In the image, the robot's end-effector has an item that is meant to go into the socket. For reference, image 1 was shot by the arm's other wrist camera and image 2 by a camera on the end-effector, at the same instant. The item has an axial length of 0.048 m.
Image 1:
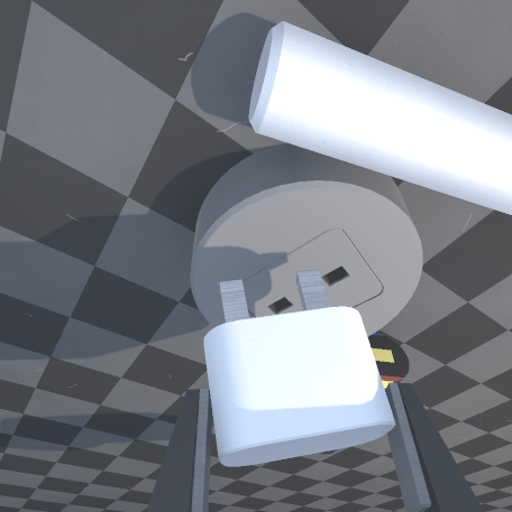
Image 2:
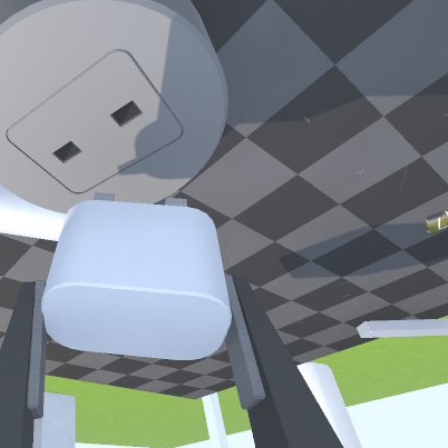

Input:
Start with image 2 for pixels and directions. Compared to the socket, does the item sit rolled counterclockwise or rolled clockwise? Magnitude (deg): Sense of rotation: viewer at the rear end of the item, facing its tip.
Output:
Clockwise, 38°
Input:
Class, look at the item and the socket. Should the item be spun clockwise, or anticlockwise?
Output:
anticlockwise
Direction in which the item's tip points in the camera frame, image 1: [-0.18, -0.89, 0.41]
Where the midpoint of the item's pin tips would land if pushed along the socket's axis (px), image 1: (267, 252)
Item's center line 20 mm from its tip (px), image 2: (137, 241)
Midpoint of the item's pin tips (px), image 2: (139, 199)
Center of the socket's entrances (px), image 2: (95, 134)
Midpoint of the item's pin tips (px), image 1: (269, 278)
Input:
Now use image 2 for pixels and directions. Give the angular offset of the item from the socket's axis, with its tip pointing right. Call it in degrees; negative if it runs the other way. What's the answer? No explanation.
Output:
7
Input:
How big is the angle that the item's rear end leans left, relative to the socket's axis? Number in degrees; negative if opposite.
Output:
7
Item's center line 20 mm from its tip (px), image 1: (283, 340)
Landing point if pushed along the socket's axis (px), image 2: (136, 174)
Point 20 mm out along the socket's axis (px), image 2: (98, 182)
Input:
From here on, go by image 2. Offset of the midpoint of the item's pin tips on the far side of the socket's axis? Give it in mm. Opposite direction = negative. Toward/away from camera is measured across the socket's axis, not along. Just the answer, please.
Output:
18.2
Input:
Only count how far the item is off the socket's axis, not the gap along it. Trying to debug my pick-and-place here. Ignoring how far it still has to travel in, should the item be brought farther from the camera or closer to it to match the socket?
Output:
Closer
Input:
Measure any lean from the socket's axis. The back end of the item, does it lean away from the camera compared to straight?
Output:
No
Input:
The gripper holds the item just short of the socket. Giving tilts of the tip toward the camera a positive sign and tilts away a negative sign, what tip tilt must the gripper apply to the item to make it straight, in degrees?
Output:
+13°
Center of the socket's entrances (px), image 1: (306, 291)
